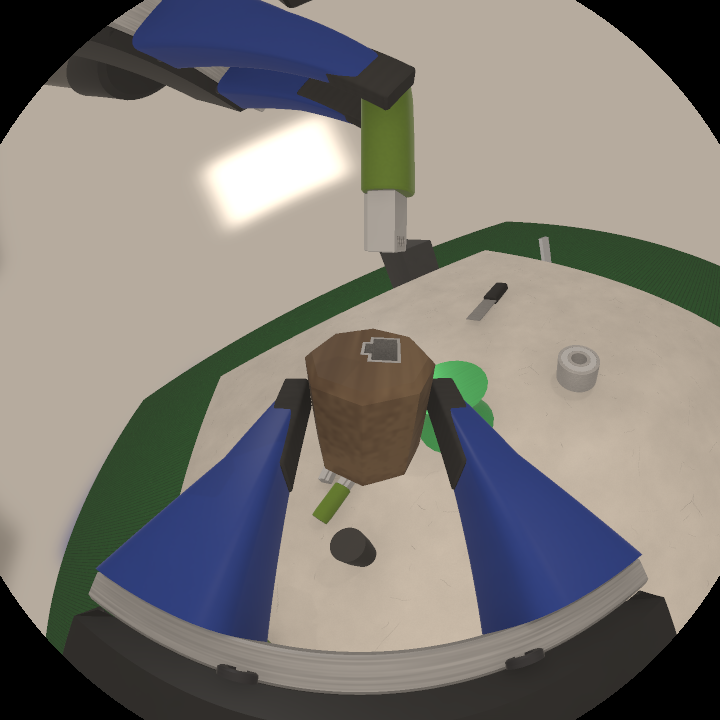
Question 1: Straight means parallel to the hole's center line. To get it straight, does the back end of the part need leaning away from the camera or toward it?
Toward the camera
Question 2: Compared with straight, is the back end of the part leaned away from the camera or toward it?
Away from the camera
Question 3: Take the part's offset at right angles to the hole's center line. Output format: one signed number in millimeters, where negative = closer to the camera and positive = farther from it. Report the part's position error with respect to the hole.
1.6
